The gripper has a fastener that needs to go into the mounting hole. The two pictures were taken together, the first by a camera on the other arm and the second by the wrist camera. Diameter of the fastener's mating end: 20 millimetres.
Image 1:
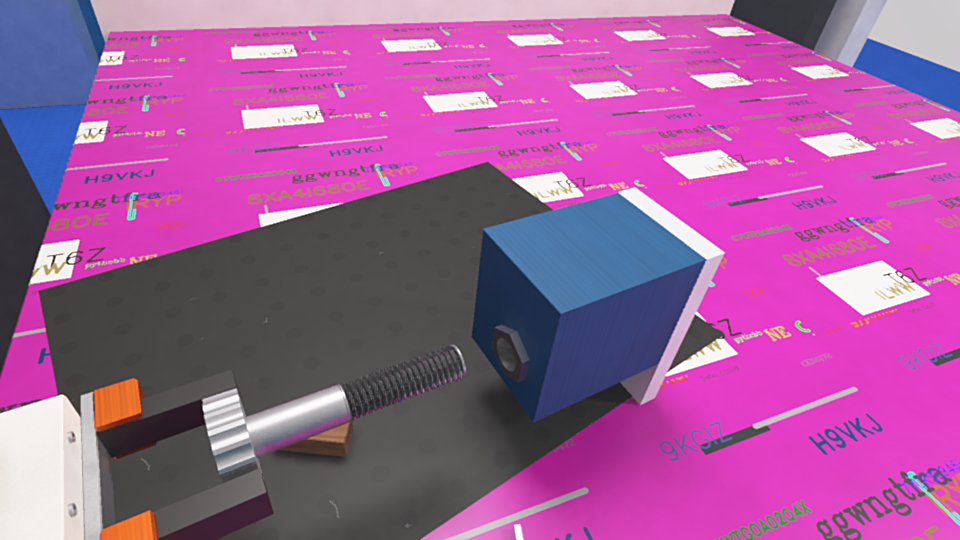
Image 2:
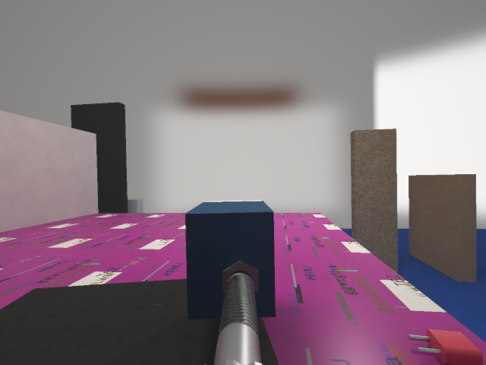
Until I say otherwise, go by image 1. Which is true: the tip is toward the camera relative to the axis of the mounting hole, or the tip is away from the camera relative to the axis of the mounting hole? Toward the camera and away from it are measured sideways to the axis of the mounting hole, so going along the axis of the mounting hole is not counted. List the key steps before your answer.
Image 1: tip at [458, 361], mounting hole at [506, 354]
Image 2: tip at [240, 285], mounting hole at [240, 282]
Let g be the gap along the axis, d the offset away from image 1's camera, and s the offset downward in image 1
s ≈ -6.3 mm
In image 1 it looks 25.8 mm out along the axis: 0.91 g + 0.42 d = 25.8
In image 2 it looks 2.2 mm out along the axis: 0.38 g + 0.77 d + 0.51 s = 2.2
Solving: g = 32.5 mm, d = -9.0 mm
Final answer: toward
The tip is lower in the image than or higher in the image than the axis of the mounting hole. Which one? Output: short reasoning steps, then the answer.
Tip at [458, 361], mounting hole at [506, 354]
Gap along the axis ≈ 32.6 mm
Pushed straight in, it lands at [508, 342]
Its miss has a component of 11.0 px up in the image
Scale that way ≈ 1.74 px/mm
Offset = 11.0 / 1.74 = 6.3 mm
Final answer: higher
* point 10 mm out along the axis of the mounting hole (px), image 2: [240, 287]
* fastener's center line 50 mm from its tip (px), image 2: [238, 326]
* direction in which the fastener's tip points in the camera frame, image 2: [0.00, -0.01, 1.00]
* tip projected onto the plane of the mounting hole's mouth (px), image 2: [240, 269]
